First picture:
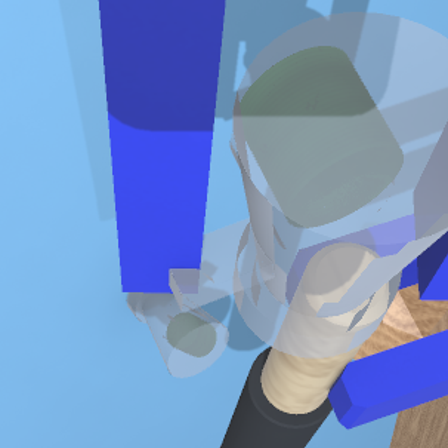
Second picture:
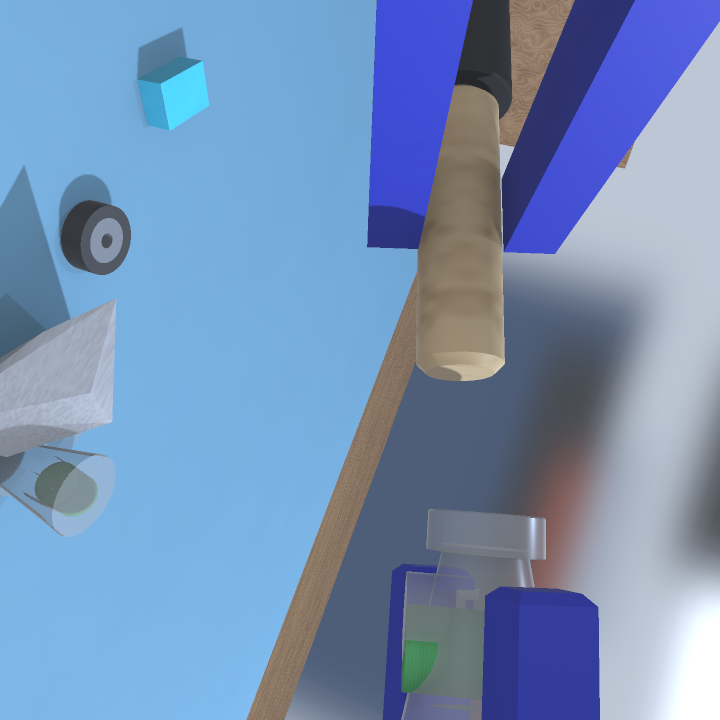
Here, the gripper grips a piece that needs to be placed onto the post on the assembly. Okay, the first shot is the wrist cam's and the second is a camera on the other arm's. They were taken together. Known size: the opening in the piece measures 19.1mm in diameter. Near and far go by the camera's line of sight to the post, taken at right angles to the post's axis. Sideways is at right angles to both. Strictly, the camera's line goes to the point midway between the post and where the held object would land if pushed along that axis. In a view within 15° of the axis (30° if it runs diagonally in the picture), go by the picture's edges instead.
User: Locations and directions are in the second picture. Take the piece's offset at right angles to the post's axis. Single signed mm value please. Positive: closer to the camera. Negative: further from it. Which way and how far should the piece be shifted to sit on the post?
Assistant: 19
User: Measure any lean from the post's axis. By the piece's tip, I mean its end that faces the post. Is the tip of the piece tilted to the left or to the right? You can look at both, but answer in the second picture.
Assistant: The tip is tilted to the right.
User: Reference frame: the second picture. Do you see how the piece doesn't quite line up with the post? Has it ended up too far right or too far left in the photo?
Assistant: It's ended up too far right.
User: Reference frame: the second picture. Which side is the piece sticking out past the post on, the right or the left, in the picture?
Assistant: right
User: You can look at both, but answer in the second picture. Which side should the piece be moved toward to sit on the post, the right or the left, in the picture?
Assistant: left
